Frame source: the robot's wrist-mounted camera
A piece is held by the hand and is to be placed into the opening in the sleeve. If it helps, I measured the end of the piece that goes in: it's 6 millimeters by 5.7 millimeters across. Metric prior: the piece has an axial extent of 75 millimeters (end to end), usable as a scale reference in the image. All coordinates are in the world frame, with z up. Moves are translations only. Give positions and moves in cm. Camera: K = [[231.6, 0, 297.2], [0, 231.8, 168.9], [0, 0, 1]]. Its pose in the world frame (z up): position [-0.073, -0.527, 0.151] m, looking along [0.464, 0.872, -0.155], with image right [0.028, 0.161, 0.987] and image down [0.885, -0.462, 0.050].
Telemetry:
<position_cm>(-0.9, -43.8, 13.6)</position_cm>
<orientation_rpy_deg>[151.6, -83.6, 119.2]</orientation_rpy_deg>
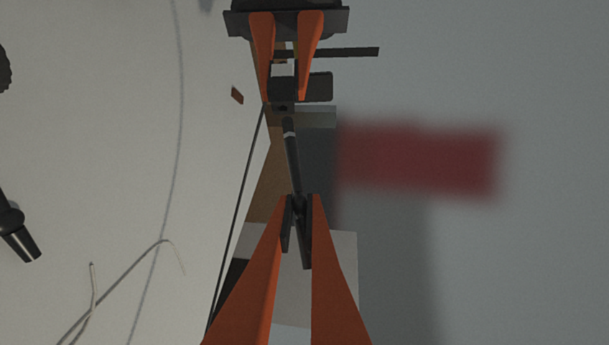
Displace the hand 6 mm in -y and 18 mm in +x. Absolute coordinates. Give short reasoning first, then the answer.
Now at (-0.9, -43.8, 13.6)
Move by (1.8, -0.6, 0.0)
x: -0.9 + 1.8 = 0.9
y: -43.8 - 0.6 = -44.4
z: 13.6 + 0.0 = 13.6
Answer: (0.9, -44.4, 13.6)

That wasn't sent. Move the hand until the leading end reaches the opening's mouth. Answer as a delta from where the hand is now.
(-0.4, 0.3, -0.2)
